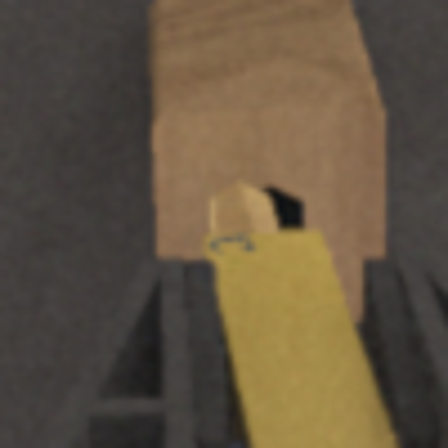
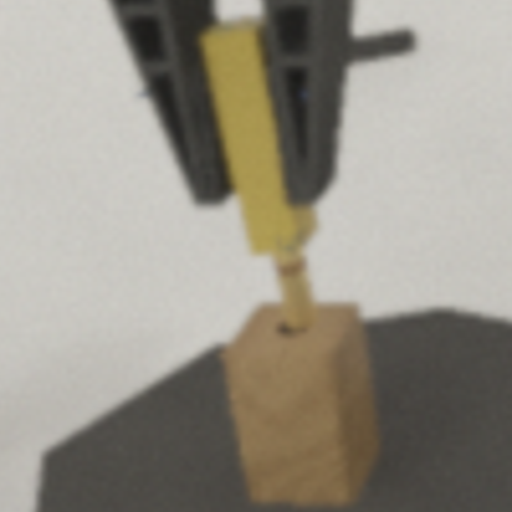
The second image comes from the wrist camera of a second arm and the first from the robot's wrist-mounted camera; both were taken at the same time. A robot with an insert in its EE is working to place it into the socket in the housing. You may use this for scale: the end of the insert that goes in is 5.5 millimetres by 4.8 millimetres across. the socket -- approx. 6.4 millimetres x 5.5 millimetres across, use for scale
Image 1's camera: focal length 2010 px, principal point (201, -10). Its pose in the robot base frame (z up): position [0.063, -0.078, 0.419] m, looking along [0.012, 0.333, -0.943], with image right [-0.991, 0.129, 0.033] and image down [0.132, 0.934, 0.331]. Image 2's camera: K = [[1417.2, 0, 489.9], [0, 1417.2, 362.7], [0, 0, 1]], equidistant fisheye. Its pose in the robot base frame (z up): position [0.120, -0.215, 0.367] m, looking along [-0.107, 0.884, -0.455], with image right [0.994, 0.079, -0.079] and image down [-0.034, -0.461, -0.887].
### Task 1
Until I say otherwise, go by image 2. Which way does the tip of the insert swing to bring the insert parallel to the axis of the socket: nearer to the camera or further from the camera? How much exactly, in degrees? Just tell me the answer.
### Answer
1° further
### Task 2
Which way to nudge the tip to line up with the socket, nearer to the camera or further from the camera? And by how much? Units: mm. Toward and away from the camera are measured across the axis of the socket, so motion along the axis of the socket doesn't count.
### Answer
2.7 mm further
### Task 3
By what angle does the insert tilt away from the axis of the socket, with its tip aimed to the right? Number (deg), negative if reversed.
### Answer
4
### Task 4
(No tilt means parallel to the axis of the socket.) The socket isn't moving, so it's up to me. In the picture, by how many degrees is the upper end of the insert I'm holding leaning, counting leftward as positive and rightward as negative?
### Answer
4°
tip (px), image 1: (239, 210)
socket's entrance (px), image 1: (271, 219)
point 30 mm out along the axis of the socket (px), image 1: (299, 407)
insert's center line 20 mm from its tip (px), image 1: (271, 325)
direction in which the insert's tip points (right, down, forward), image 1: [-0.10, -0.32, 0.94]
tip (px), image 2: (303, 322)
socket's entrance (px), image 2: (293, 328)
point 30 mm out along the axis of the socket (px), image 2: (268, 161)
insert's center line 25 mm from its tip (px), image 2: (273, 184)
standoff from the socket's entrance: 1.9 mm
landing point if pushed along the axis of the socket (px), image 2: (305, 333)
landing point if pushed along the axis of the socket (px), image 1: (238, 200)
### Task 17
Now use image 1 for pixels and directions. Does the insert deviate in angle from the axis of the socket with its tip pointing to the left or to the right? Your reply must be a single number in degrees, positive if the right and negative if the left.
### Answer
-4
